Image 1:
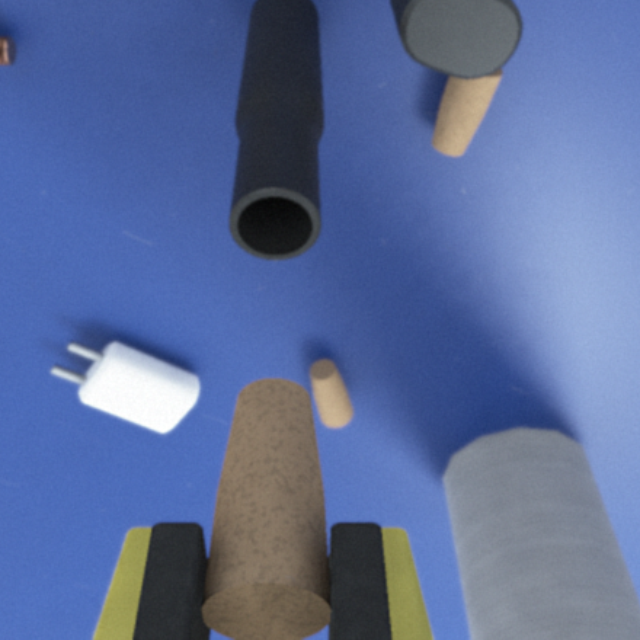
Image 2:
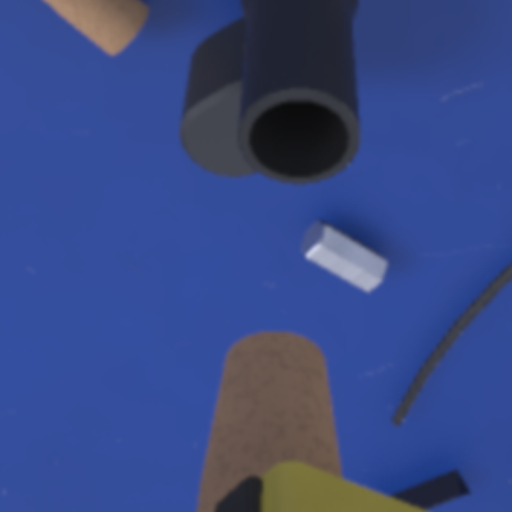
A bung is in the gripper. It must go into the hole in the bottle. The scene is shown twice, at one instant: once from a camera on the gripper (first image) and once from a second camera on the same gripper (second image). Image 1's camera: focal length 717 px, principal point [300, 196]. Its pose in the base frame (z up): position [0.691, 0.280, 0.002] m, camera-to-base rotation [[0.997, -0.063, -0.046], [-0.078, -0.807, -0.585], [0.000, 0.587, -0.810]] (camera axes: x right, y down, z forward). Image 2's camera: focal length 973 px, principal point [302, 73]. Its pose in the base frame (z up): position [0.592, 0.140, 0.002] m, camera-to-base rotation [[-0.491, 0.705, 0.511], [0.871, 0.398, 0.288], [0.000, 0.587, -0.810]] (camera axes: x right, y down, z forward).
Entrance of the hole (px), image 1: [275, 226]
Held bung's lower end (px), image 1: [274, 402]
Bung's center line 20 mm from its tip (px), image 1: [269, 519]
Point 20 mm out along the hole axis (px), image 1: [271, 293]
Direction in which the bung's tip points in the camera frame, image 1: [0.00, -0.59, 0.81]
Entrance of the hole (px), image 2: [299, 139]
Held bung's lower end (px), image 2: [275, 363]
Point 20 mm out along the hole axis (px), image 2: [298, 231]
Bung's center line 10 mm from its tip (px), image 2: [273, 437]
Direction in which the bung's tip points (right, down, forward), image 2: [0.00, -0.59, 0.81]
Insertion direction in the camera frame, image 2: [0.00, -0.59, 0.81]
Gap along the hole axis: 43 mm
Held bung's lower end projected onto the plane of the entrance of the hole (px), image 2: [281, 137]
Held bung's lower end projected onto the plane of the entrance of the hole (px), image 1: [280, 236]
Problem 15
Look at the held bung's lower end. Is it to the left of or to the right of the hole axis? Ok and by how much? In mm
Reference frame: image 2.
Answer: 3 mm left
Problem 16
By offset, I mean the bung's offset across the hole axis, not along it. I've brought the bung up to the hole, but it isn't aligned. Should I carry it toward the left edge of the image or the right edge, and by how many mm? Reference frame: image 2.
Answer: The right edge, 3 mm
